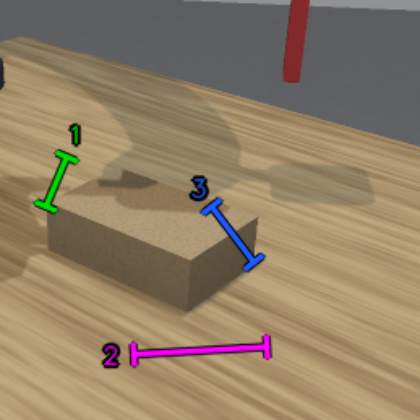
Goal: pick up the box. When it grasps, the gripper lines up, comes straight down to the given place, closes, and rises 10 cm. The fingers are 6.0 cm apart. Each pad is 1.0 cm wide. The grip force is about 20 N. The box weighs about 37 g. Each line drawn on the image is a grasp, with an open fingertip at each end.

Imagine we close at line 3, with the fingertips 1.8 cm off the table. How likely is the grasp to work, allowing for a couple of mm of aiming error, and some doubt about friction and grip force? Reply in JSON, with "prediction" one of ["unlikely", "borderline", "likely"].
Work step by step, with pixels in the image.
Open fingertips: (211, 206) and (253, 262)
Way in: clear.
The fingers overlap it by 1.0 cm from their tips.
They meet a corner or a slope.
That's too steep for friction to hold.
Answer: {"prediction": "unlikely"}
